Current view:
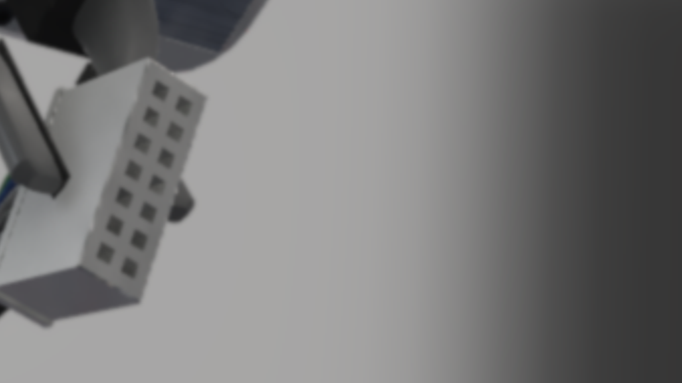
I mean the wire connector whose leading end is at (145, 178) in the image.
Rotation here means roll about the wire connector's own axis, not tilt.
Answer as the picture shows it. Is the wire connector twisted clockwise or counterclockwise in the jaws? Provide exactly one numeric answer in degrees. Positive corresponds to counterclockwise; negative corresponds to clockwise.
-17.1
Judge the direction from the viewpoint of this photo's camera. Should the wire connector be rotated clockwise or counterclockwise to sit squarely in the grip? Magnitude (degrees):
counterclockwise, 17.1 degrees
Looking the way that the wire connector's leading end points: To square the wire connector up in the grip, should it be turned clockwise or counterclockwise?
clockwise
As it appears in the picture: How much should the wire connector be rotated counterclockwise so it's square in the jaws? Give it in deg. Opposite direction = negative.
17.1
